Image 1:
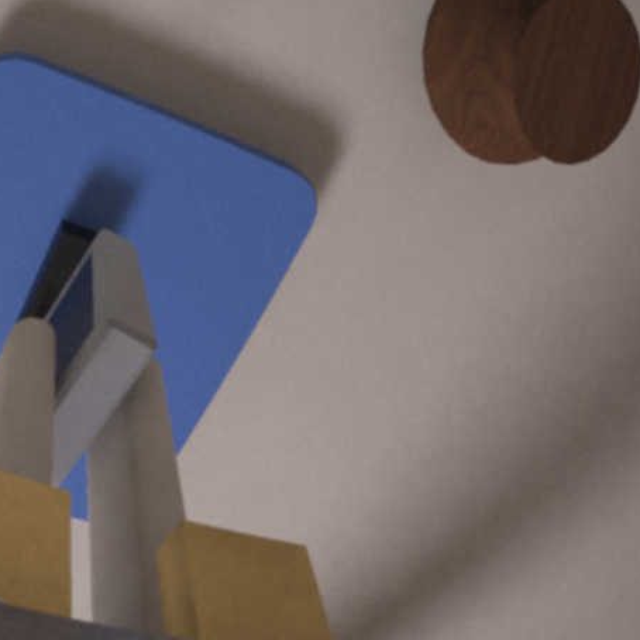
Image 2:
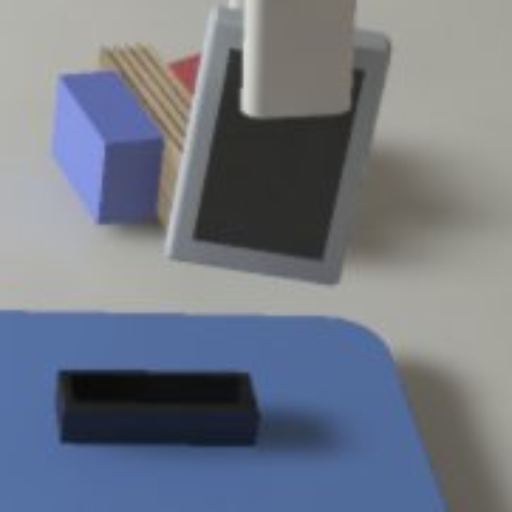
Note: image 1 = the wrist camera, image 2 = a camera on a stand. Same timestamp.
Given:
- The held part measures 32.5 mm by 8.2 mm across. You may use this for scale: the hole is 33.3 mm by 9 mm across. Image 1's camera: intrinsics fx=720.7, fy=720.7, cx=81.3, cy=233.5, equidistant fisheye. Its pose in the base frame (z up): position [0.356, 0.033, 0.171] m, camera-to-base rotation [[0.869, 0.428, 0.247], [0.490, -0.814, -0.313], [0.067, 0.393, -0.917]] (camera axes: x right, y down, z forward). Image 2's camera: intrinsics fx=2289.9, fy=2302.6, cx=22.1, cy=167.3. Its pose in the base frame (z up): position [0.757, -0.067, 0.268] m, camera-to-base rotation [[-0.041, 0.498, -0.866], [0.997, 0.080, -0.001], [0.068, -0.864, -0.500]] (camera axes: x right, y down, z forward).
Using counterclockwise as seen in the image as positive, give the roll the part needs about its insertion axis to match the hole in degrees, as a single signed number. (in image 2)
8
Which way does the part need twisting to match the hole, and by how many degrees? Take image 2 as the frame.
Counterclockwise, 8°
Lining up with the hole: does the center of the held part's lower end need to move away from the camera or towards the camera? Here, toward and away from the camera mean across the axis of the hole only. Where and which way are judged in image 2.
Towards
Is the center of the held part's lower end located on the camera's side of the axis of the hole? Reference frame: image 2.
No
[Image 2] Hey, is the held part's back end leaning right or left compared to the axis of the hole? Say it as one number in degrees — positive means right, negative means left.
4
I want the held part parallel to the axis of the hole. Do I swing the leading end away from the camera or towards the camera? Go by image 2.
Away
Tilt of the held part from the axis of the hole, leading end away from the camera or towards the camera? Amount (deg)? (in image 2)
Towards, 8°
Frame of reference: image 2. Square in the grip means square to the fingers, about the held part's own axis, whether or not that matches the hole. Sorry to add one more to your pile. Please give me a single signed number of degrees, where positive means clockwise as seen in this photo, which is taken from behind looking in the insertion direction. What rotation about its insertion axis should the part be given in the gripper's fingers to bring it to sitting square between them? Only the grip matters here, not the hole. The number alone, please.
-8
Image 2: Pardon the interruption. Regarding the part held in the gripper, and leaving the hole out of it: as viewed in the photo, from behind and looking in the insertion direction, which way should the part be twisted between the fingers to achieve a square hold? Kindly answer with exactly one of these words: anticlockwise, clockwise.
anticlockwise
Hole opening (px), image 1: [58, 305]
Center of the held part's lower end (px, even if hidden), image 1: [78, 301]
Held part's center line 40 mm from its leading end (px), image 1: [75, 396]
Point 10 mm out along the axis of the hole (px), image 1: [60, 326]
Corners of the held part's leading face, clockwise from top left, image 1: [104, 232], [131, 247], [53, 366], [28, 352]
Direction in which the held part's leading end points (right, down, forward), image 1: [0.01, -0.27, 0.96]
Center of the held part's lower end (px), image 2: [251, 265]
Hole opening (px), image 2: [158, 389]
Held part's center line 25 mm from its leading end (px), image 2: [277, 141]
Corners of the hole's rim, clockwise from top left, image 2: [68, 374], [241, 376], [248, 404], [73, 402]
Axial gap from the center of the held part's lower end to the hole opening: 26.0 mm
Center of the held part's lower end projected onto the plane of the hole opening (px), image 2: [235, 381]
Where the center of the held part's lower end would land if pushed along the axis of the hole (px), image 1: [71, 248]
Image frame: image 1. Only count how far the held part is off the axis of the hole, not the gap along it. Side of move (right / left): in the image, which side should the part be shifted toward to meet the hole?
Left
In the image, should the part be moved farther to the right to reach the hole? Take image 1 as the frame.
No
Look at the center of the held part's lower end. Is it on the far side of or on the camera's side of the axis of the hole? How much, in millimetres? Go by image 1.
Camera's side, 14.9 mm
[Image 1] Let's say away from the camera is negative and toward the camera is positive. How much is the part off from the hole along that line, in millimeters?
+14.9 mm
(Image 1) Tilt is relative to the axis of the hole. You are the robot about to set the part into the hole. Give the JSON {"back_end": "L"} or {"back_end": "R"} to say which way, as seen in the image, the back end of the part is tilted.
{"back_end": "L"}
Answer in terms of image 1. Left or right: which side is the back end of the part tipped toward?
Left
